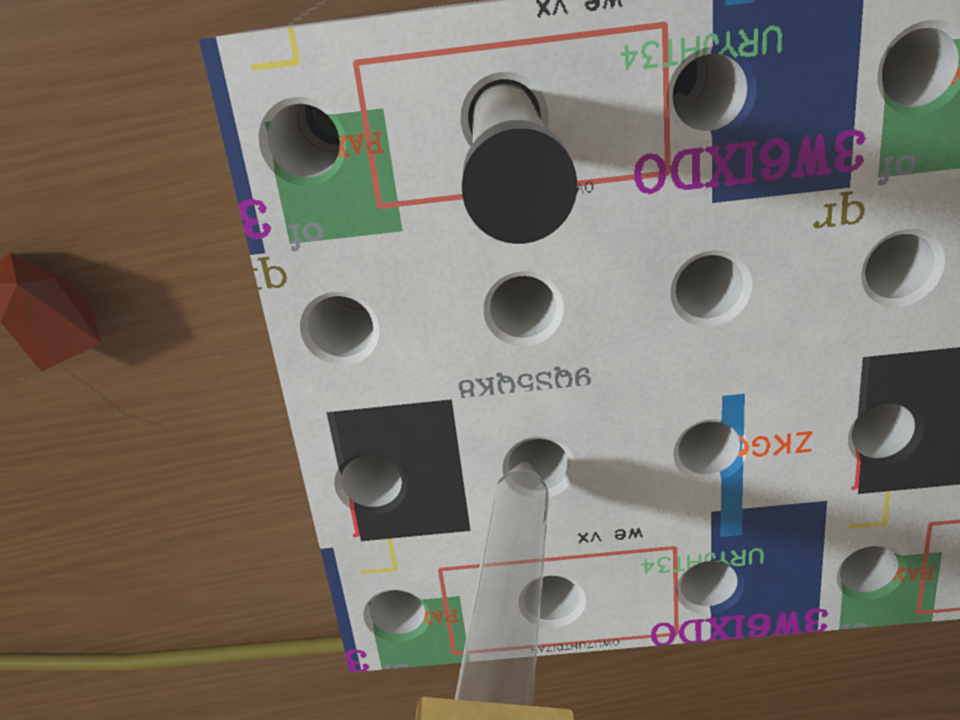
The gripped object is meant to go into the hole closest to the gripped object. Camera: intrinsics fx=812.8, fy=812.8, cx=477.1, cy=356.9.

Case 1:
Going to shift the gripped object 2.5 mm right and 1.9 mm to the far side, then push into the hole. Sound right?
No. Tilt the gripped object's tail end 7° right, pivoting on its tip. Then make that move, and guide it straight in.
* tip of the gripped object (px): (524, 467)
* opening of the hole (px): (538, 468)
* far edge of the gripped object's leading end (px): (525, 473)
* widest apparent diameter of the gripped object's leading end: 13 px
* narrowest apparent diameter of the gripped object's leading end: 11 px
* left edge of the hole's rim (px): (508, 471)
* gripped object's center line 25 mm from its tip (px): (512, 558)
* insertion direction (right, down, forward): [0.00, -0.41, 0.91]
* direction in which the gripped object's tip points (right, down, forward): [0.12, -0.42, 0.90]
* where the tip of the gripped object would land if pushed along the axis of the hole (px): (524, 460)
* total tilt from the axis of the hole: 7°
